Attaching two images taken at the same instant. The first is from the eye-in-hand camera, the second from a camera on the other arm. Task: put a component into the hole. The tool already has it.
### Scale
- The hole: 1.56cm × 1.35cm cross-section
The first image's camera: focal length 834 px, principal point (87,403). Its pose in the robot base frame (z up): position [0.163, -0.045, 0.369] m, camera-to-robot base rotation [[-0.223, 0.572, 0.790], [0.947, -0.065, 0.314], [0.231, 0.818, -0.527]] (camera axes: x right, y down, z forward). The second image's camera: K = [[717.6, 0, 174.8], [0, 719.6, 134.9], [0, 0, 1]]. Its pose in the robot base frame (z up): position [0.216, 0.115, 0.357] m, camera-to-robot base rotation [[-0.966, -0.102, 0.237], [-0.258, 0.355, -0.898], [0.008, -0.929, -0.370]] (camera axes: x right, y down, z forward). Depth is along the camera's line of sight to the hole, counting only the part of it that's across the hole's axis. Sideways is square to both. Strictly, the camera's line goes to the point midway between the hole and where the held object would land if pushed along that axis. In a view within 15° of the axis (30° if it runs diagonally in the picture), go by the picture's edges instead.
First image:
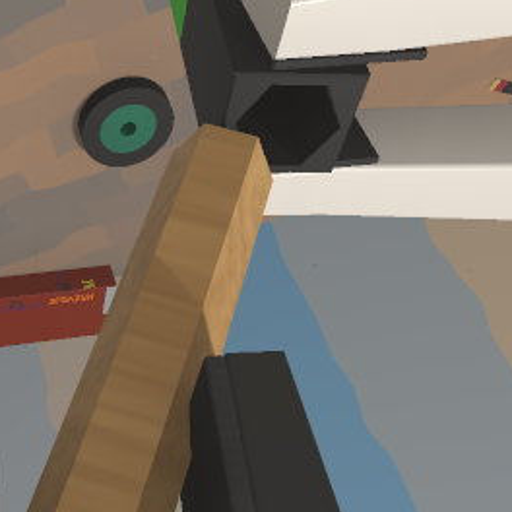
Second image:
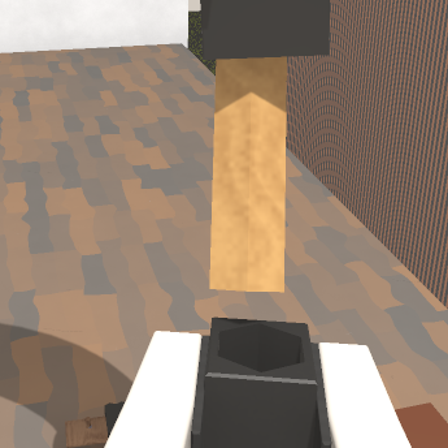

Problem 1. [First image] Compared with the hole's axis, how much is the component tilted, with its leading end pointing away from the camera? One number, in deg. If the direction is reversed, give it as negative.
+9

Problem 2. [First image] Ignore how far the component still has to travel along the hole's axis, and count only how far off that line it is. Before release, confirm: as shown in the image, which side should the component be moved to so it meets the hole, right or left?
Right

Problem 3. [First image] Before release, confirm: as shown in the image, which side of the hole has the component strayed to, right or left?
Left
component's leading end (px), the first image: (222,166)
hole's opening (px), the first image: (286,127)
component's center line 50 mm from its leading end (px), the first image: (115,471)
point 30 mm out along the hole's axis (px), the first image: (338,291)
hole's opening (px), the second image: (260,346)
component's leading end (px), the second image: (246,289)
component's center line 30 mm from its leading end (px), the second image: (249,118)
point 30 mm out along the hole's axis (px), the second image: (269,165)
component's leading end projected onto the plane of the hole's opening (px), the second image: (244,317)
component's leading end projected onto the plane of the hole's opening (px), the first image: (215,141)

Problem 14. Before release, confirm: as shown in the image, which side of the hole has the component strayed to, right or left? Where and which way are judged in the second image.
Left

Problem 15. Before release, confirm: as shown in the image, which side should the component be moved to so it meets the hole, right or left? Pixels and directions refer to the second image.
Right

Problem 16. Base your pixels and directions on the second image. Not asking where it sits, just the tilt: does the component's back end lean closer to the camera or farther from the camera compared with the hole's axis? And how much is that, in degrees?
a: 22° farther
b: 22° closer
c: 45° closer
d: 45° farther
a

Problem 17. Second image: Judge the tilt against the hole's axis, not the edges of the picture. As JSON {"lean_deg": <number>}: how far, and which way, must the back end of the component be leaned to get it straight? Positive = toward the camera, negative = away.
{"lean_deg": 22}
